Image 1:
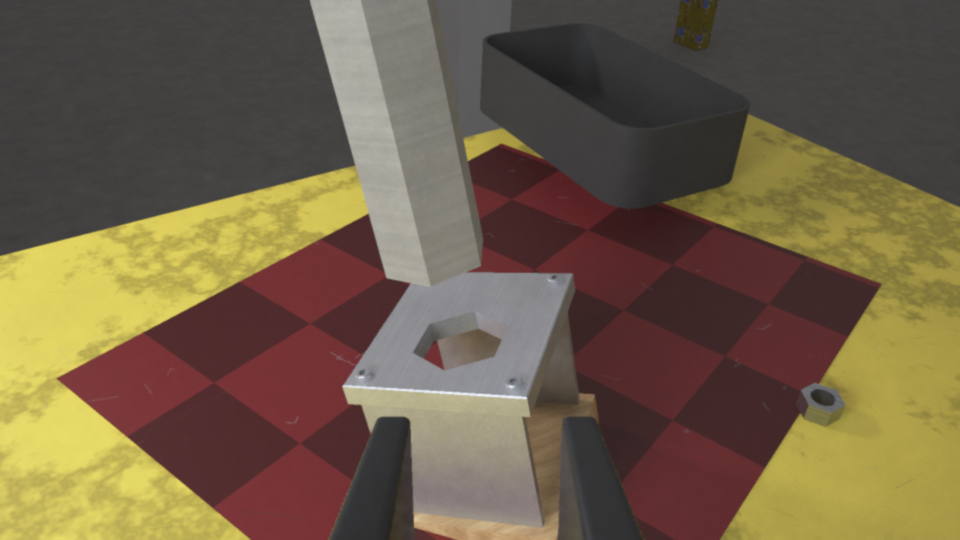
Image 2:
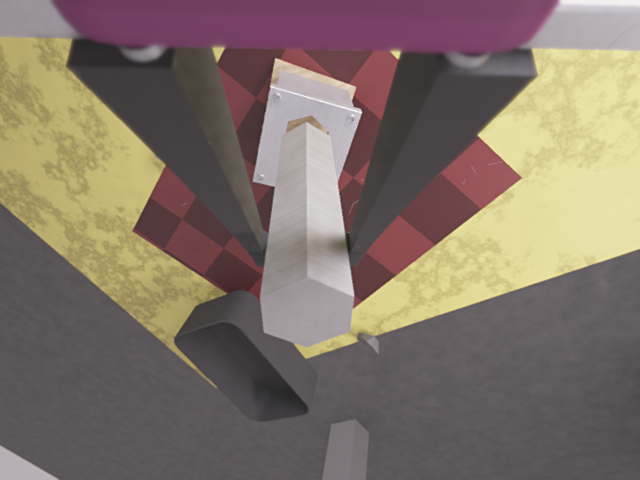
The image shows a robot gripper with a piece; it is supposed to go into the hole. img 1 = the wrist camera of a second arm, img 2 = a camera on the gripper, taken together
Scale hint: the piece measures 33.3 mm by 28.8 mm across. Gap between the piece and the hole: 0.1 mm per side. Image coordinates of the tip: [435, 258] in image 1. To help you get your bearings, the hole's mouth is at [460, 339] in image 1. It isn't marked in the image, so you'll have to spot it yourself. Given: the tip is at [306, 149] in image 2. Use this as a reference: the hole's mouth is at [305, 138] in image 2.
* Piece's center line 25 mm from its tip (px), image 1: [418, 184]
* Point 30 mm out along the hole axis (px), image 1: [443, 264]
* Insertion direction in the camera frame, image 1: [0.17, 0.84, 0.51]
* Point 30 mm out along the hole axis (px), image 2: [305, 156]
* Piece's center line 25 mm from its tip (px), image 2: [306, 167]
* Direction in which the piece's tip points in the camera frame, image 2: [-0.03, -0.62, 0.79]
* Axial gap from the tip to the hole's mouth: 36.5 mm
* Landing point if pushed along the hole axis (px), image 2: [306, 128]
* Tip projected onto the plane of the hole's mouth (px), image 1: [457, 352]
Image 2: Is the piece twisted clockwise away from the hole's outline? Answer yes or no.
No
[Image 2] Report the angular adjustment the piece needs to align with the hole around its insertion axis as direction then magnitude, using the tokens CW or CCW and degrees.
CW 15
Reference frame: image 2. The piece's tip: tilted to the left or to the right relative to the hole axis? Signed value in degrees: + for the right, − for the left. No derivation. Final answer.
0
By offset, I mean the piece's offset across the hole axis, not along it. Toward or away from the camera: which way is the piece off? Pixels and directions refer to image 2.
Toward the camera
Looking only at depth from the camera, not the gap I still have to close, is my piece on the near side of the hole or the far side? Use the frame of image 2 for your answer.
It's on the near side.
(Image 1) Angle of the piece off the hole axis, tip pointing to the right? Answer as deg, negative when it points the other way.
0
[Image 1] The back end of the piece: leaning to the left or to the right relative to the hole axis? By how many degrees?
0 deg
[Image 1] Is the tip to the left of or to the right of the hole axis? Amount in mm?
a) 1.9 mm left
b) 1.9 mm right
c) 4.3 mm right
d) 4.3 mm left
a
